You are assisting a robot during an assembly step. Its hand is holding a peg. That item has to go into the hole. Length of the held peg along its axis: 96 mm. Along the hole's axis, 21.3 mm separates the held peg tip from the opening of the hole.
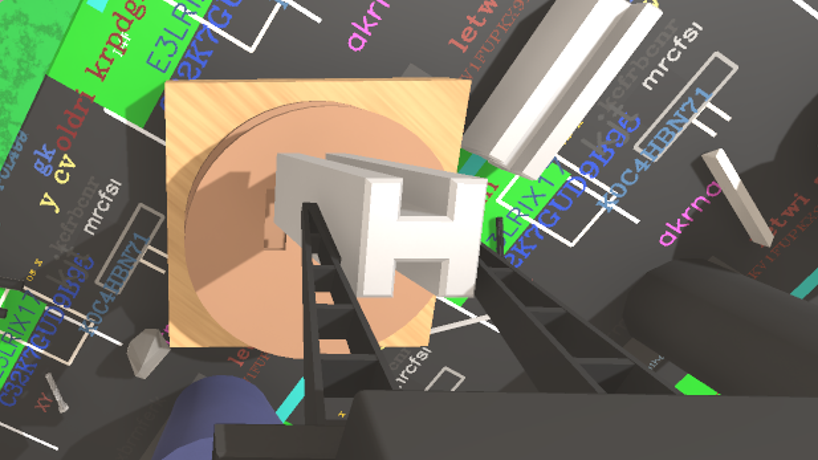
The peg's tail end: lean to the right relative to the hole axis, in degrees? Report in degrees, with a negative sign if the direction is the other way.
3
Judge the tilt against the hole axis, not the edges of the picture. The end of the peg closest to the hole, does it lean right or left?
It leans left.
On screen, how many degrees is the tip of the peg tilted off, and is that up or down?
8°, down
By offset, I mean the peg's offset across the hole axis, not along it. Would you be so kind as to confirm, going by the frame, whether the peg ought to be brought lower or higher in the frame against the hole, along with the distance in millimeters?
Lower, 22.8 mm
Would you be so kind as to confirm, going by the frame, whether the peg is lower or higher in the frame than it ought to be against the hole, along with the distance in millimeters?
Higher, 22.8 mm
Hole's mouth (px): (297, 220)
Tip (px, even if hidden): (309, 187)
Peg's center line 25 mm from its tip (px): (328, 196)
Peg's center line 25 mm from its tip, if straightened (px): (324, 204)
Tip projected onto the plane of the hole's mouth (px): (298, 176)
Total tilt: 8°
